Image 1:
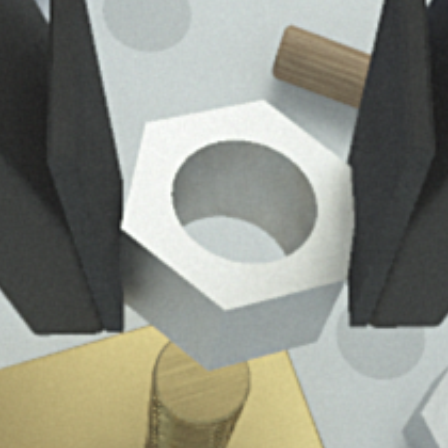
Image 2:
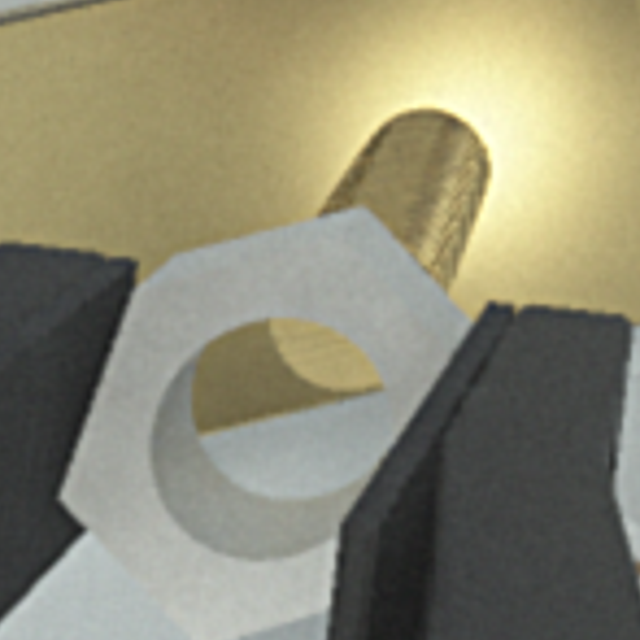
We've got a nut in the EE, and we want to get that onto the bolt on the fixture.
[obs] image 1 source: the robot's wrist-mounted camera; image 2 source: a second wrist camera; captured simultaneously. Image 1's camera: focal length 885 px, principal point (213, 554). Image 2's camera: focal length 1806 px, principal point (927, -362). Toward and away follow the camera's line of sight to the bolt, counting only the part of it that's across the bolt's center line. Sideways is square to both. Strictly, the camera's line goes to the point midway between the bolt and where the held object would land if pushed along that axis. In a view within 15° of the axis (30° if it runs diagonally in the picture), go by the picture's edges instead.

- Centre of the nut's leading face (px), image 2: (302, 388)
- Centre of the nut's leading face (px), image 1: (226, 272)
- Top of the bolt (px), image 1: (202, 375)
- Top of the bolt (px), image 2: (351, 314)
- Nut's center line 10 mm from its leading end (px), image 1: (239, 221)
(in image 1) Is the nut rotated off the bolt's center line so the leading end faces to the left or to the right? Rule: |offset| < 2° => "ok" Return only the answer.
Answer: ok
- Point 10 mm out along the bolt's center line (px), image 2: (329, 357)
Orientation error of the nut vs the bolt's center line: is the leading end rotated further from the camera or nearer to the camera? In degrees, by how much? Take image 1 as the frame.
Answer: 9.0° nearer
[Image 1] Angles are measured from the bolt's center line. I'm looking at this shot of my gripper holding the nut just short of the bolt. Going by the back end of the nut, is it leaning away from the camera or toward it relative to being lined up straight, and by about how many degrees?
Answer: Away from the camera, 9.0°
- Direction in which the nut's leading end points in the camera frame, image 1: [-0.14, 0.30, 0.94]
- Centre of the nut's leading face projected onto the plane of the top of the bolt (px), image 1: (206, 350)
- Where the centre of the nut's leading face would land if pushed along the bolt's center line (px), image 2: (363, 271)
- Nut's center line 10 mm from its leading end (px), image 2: (280, 424)
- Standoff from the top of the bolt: 26 mm
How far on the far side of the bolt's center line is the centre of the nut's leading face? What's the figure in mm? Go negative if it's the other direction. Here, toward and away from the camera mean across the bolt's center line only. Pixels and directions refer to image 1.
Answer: 4
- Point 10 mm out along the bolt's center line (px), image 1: (209, 351)
